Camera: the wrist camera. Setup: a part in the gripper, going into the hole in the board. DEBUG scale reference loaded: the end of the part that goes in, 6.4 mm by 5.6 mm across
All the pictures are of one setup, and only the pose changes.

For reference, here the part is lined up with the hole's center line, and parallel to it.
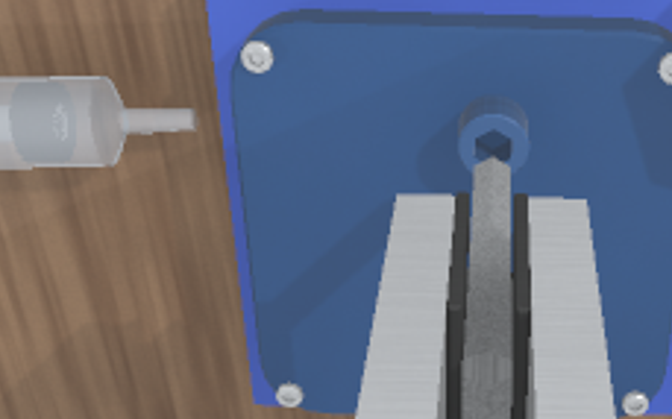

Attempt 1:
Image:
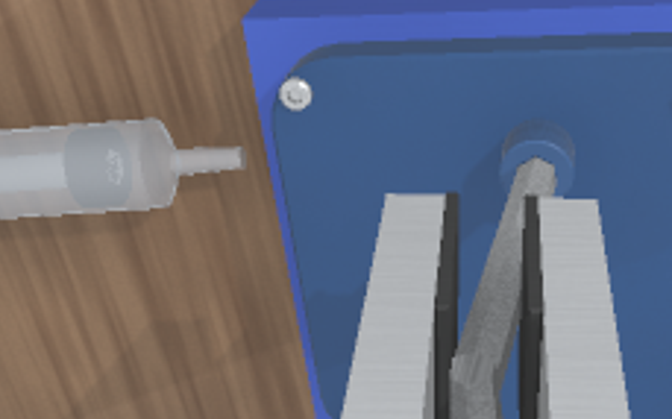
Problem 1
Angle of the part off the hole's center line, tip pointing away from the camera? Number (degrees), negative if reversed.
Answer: -1
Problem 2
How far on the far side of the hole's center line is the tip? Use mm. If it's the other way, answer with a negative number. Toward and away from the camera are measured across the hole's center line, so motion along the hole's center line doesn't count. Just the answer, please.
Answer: -1.5
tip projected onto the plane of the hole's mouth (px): (538, 166)
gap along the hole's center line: 2.9 mm

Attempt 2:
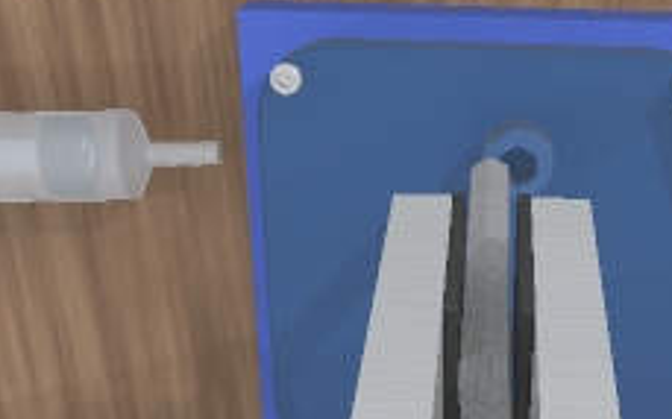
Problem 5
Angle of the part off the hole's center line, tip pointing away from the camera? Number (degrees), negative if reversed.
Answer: -9
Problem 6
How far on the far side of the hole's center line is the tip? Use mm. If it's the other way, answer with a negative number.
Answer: -1.0
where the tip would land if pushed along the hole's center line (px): (491, 159)
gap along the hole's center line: 8.5 mm

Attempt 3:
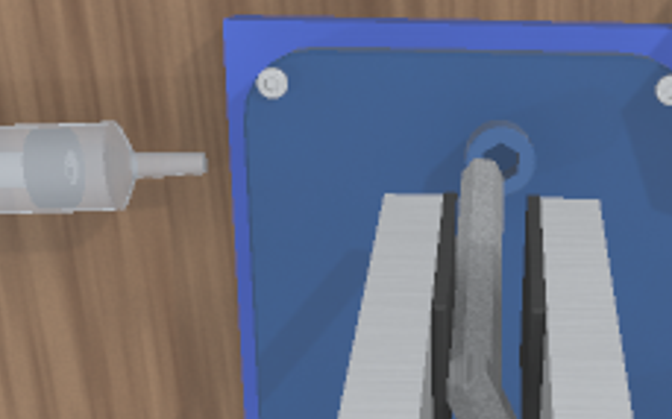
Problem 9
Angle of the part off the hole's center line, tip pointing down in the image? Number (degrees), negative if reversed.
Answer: -14
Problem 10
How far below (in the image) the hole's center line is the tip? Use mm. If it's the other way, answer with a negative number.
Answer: -0.9
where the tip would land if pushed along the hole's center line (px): (480, 157)
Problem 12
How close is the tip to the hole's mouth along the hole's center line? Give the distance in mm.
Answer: Hard to tell when looking along the axis: about 0 to 20 mm. A side view would settle it.

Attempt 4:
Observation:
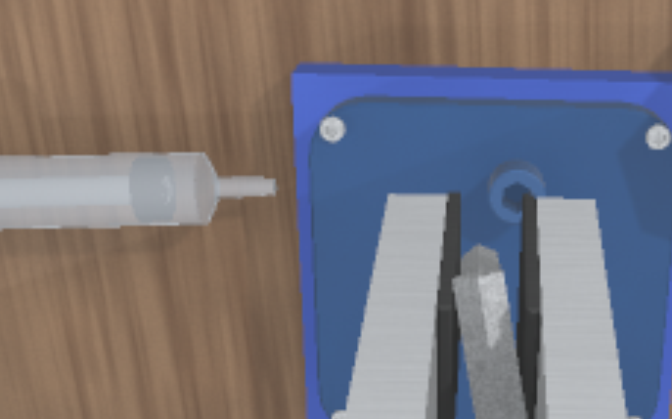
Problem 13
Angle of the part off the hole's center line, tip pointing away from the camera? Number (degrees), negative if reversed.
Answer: 16
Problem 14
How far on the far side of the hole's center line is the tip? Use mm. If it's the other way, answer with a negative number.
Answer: -5.9
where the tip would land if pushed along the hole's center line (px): (483, 170)
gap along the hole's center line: 54.1 mm

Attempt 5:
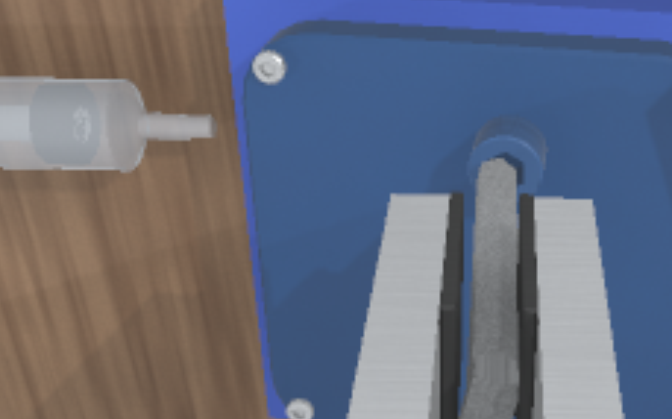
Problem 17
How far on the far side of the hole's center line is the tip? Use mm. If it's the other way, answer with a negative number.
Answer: 0.6
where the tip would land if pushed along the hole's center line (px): (496, 173)
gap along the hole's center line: 0.4 mm

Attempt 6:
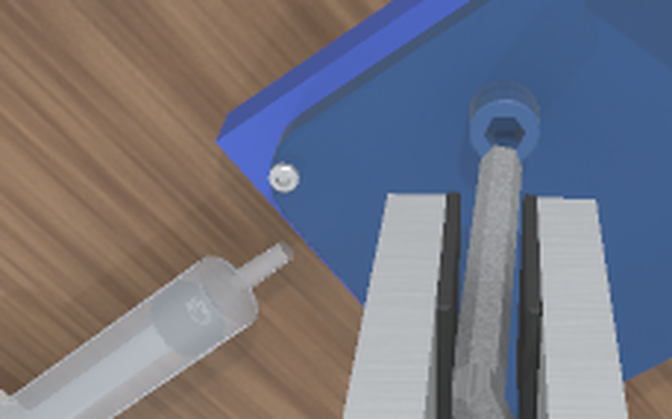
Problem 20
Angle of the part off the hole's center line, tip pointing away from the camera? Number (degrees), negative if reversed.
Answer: -2
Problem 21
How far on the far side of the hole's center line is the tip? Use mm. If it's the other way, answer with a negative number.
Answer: -1.2
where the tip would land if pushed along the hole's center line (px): (500, 127)
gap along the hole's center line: 12.2 mm

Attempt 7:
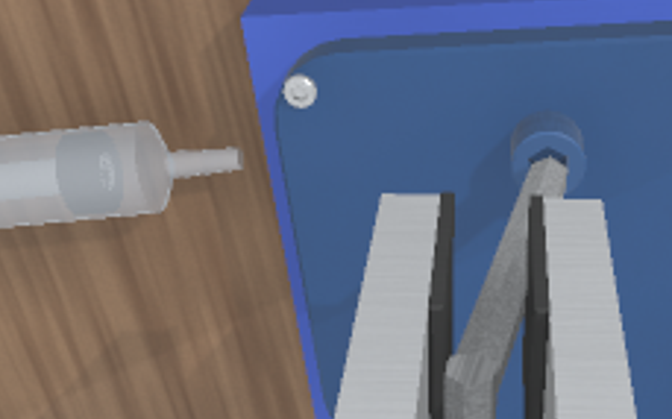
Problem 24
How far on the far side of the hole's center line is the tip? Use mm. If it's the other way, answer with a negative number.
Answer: -0.1
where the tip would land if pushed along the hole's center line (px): (548, 166)
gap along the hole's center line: 2.9 mm
